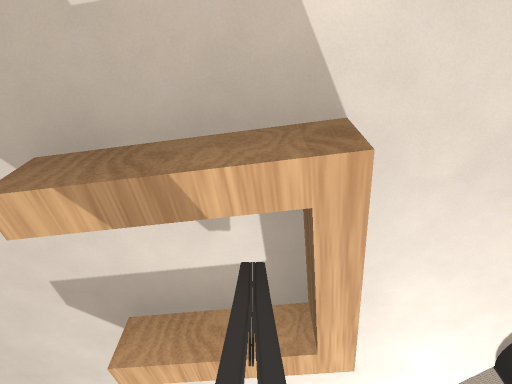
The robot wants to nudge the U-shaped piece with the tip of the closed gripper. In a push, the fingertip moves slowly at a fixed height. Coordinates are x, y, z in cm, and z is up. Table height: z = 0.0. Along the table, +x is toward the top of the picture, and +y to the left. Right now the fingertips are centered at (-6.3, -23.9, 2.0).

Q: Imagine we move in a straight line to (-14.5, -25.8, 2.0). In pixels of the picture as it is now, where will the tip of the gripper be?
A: (281, 363)

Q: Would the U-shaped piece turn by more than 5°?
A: No
